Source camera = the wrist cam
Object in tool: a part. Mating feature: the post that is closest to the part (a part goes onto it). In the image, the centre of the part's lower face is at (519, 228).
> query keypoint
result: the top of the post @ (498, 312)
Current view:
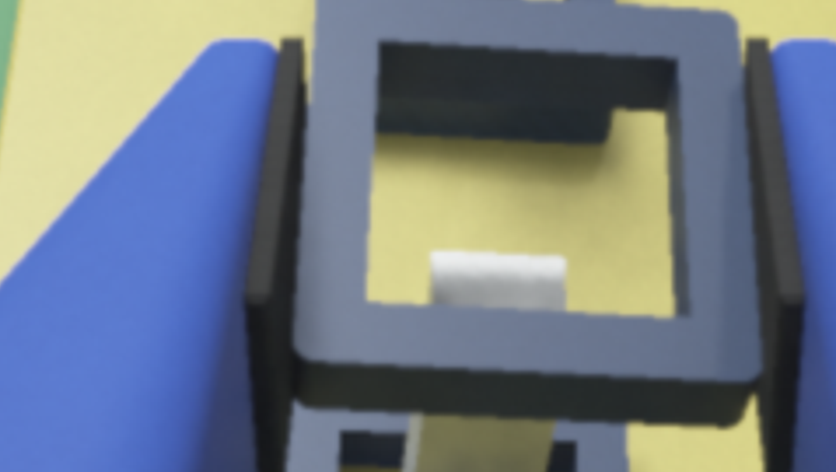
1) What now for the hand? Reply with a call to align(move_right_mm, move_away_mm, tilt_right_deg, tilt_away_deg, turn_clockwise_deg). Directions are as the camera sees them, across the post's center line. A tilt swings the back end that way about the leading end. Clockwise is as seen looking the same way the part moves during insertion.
align(-0.3, 1.2, 0, 0, 0)
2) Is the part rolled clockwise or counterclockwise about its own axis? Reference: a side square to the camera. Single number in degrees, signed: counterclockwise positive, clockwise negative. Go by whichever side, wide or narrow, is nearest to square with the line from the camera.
8.6
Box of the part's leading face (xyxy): [289, 42, 746, 433]
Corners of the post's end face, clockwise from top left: (432, 250), (565, 258), (566, 375), (429, 368)
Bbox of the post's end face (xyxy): [429, 250, 566, 375]
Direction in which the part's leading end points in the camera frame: [-0.10, 0.62, 0.77]
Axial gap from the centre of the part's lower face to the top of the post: 11.3 mm
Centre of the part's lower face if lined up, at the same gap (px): (516, 210)
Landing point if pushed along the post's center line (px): (501, 329)
